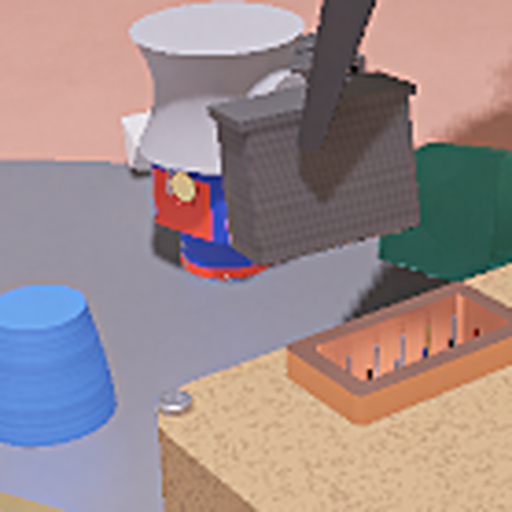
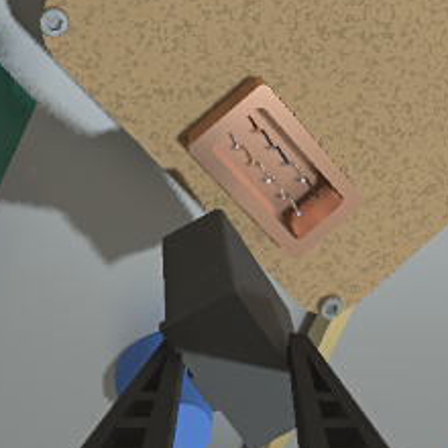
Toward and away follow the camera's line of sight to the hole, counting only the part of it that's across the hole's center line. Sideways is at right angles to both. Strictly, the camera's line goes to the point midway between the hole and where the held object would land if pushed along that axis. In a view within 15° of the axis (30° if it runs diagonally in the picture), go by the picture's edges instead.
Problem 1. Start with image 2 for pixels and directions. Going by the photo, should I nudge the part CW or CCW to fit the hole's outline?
Nudge it 10° CCW.

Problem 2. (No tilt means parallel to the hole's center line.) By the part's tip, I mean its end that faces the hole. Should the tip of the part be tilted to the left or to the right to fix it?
The tip should be tilted to the left.

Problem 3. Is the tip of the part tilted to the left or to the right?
The tip is tilted to the right.

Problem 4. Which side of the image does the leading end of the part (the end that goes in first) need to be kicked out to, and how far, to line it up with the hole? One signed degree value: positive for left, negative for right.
7°

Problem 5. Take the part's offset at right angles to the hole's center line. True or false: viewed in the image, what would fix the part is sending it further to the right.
True

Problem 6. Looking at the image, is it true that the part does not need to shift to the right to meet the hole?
No

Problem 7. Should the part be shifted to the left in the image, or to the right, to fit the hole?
It should be shifted to the right.

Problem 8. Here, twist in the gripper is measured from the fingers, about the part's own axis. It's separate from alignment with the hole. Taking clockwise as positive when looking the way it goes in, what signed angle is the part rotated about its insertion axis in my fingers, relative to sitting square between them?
-29°

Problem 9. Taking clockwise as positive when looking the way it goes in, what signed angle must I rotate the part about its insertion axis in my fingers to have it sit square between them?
29°

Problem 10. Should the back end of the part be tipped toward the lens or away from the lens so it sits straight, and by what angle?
Toward the lens, 2°

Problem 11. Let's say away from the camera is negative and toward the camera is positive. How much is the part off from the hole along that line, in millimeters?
-9 mm

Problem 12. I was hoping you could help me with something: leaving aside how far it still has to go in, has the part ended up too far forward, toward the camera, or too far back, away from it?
back

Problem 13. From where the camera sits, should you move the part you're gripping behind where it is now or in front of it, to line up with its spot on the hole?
In front
